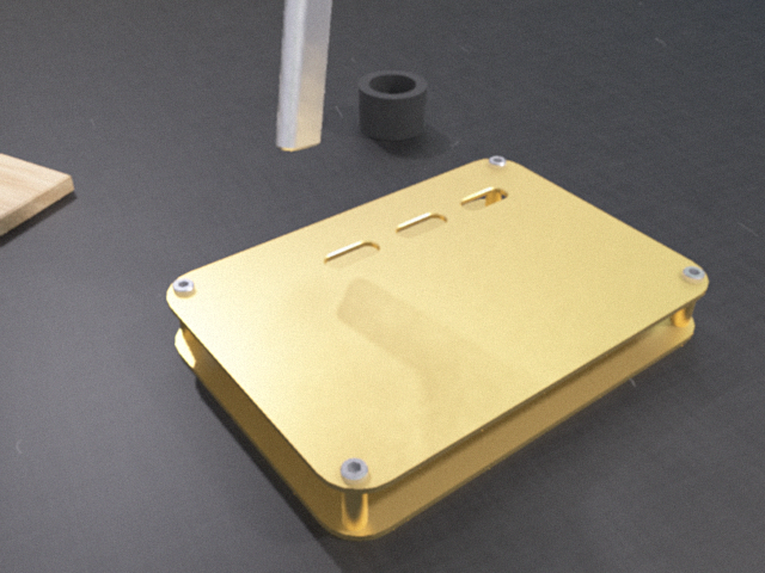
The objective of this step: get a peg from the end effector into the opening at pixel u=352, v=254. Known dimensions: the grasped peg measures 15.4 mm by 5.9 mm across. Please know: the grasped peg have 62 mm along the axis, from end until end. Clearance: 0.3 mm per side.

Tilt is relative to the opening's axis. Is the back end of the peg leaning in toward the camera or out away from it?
away

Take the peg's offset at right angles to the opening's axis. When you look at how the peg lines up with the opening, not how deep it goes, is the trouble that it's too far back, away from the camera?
Yes

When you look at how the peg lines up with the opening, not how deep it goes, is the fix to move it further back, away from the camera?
No

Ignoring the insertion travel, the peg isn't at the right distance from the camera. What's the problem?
It's too far from the camera.

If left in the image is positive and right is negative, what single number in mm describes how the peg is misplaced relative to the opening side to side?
+13 mm

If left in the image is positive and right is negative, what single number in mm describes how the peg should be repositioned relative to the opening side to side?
-13 mm

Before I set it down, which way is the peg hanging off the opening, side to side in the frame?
Left

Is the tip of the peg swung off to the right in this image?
No.

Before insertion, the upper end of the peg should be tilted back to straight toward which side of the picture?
Left

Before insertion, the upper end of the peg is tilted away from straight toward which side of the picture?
Right
